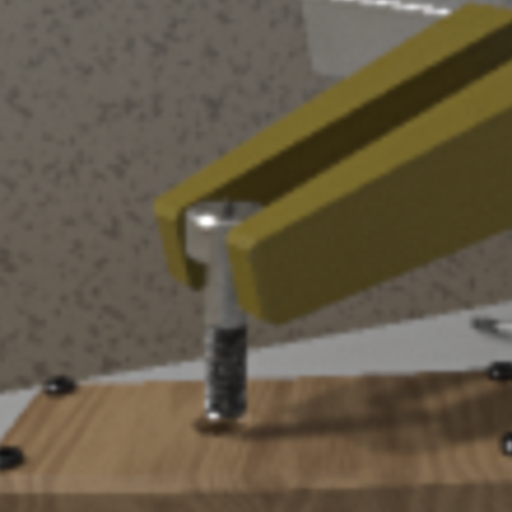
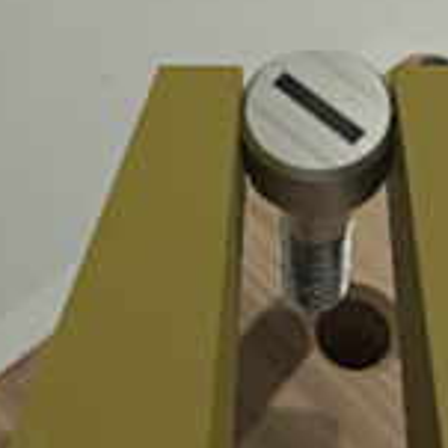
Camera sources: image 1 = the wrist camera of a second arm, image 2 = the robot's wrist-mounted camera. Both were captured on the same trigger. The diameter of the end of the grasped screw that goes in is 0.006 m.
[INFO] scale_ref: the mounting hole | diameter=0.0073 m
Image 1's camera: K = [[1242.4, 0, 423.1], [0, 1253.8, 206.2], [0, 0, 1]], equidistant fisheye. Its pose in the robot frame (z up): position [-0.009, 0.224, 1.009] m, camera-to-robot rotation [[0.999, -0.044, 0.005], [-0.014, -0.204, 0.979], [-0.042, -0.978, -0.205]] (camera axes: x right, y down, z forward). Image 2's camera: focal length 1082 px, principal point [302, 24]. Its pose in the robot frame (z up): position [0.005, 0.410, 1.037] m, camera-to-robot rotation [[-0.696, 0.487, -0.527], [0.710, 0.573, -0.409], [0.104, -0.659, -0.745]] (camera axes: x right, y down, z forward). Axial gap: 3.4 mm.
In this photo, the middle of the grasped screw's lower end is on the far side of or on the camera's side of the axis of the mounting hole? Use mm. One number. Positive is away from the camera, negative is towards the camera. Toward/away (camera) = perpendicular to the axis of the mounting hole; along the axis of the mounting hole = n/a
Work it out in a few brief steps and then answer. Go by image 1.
Image 1: tip at [225, 412], mounting hole at [224, 423]
Image 2: tip at [314, 283], mounting hole at [354, 328]
Let g be the gap along the axis, d the offset away from image 1's camera, and s the offset to the right in image 1
s ≈ 0.3 mm
In image 1 it looks 1.4 mm out along the axis: 0.93 g + 0.36 d = 1.4
In image 2 it looks -4.7 mm across the axis (right is positive): 0.96 d - 0.29 s = -4.7
Solving: g = 3.4 mm, d = -4.8 mm
=> -4.8
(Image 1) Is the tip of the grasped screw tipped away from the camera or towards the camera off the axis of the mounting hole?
away
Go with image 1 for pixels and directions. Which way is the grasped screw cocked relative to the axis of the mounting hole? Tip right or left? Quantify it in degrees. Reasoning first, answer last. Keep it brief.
Tip at [225, 412]
20 mm back along its center line: [227, 273]
If it were straight, that would be at [212, 271]
The difference has a component of 14.9 px right
At about 7.46 px/mm, that's 14.9 / 7.46 = 2.0 mm
Its back end leans asin(2.0 / 20) = 6° that way, so its tip points left
=> 6 deg left
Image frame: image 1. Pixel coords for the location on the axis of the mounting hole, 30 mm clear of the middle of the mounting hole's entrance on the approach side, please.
[206, 216]
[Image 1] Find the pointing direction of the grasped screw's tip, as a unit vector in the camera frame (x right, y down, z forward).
[-0.07, 0.97, 0.24]
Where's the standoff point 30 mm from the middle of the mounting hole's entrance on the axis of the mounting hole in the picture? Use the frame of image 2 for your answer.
[413, 141]
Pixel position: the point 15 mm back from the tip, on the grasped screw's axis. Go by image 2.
[316, 202]
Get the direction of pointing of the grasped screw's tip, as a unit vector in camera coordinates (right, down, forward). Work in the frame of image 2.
[0.00, 0.62, 0.78]
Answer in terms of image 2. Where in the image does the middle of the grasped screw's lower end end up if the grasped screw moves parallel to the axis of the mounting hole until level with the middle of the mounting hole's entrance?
[310, 301]
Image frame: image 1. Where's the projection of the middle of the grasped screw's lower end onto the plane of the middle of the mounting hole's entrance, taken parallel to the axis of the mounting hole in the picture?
[227, 435]
